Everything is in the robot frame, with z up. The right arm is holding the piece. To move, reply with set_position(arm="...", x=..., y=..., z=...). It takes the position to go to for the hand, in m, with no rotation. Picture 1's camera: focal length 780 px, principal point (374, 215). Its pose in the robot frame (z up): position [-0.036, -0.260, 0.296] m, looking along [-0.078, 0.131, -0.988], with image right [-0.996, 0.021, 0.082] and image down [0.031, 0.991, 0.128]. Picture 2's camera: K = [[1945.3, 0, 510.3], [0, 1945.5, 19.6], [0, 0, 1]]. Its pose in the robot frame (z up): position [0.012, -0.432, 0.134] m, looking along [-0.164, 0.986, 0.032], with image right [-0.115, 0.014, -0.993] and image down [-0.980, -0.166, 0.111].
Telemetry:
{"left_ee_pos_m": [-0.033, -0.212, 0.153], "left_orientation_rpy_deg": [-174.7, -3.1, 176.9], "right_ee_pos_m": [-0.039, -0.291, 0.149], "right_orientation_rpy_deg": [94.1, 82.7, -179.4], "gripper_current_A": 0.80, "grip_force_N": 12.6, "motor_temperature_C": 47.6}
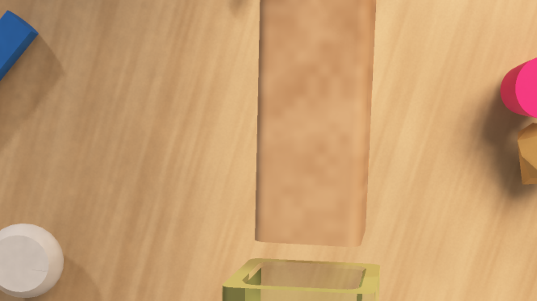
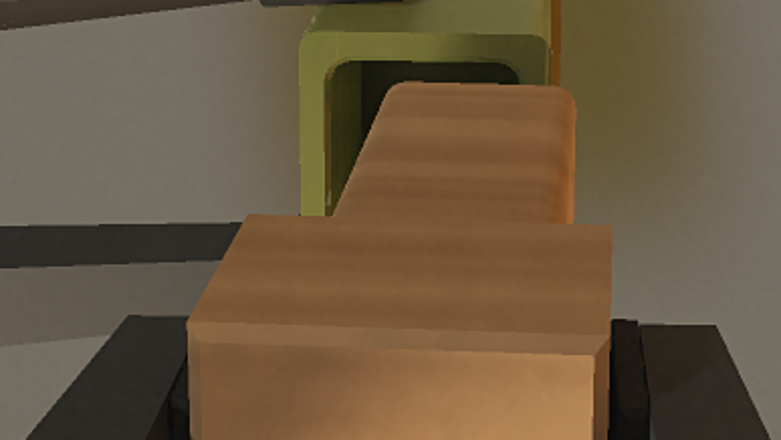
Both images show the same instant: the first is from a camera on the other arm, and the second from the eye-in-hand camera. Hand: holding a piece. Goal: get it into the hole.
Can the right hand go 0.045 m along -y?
set_position(arm="right", x=-0.039, y=-0.336, z=0.149)
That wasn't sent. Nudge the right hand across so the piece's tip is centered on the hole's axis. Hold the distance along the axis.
set_position(arm="right", x=-0.038, y=-0.291, z=0.155)
